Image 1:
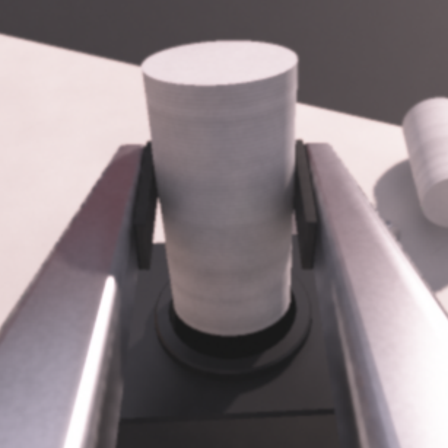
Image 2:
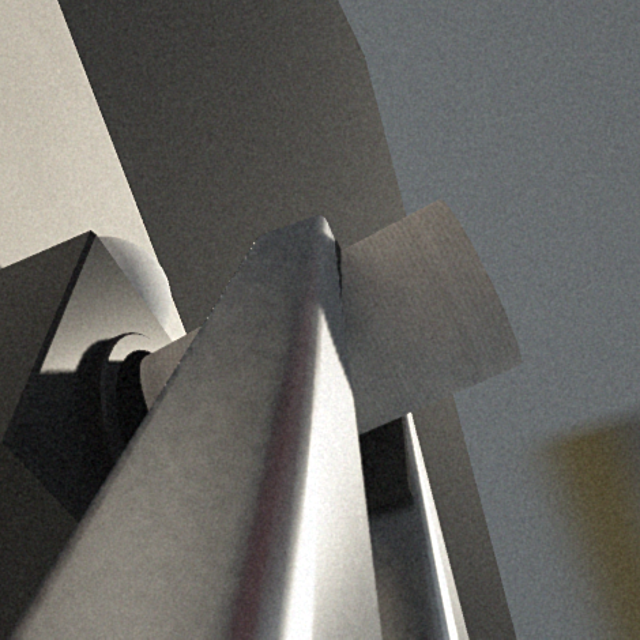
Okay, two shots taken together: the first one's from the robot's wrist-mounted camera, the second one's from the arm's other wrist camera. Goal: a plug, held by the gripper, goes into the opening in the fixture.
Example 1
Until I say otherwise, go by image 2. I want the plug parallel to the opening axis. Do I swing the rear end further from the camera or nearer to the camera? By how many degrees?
Nearer, 10 degrees
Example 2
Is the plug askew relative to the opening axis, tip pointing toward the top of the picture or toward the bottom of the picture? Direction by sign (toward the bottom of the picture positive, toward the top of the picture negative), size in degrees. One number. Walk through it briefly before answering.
Tip at [179, 425]
30 mm back along its center line: [391, 324]
If it were straight, that would be at [397, 348]
The difference has a component of 26.0 px toward the top of the picture
At about 8.2 px/mm, that's 26.0 / 8.2 = 3.2 mm
Its rear end leans asin(3.2 / 30) = 6° that way, so its tip points toward the bottom of the picture
=> 6
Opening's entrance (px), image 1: [232, 306]
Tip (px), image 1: [231, 298]
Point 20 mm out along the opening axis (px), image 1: [224, 218]
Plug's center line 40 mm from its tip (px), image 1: [219, 74]
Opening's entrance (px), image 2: [165, 430]
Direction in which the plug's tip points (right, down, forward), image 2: [-0.90, 0.43, 0.08]
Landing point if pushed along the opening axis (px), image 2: [165, 430]
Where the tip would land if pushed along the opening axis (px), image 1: [232, 306]
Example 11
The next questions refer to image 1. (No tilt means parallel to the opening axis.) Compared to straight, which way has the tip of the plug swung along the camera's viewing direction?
Toward the camera
